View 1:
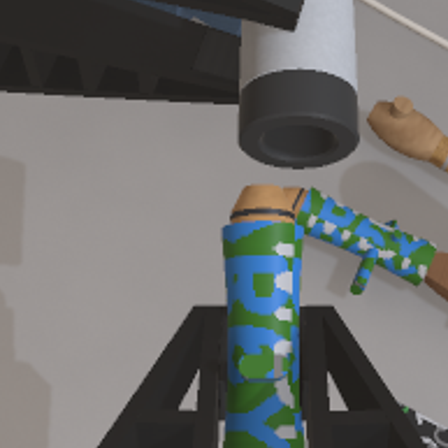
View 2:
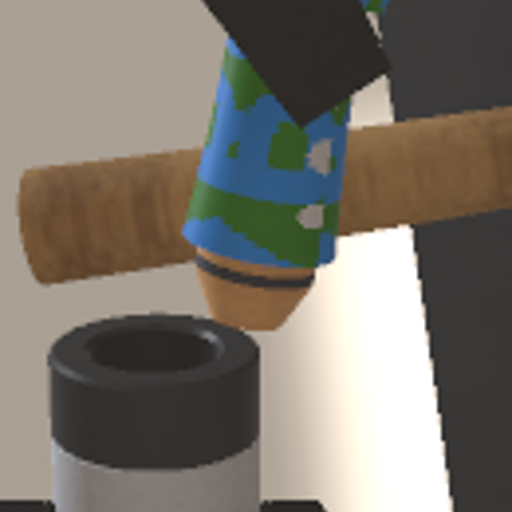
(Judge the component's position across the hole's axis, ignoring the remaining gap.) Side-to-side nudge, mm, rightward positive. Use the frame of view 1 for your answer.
5.0 mm
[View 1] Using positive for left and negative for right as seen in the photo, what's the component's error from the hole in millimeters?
+5.0 mm
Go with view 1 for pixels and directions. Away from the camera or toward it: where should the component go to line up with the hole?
Toward it
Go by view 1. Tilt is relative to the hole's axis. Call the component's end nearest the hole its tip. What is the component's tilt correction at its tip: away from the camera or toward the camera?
The tip needs 10° away from the camera.
